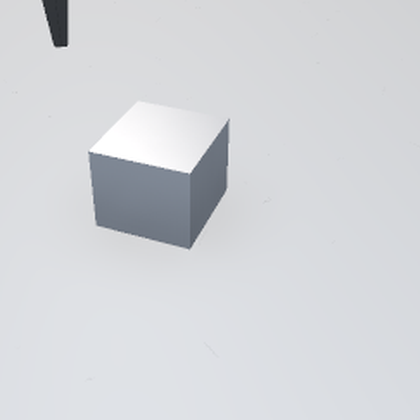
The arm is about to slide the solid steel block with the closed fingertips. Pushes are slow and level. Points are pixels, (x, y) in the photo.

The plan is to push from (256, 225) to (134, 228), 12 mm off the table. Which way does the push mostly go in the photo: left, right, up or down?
left

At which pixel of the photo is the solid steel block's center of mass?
(162, 172)

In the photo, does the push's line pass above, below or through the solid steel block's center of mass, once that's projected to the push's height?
Below it

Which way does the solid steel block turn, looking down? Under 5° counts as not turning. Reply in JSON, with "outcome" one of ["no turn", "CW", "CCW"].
{"outcome": "CW"}
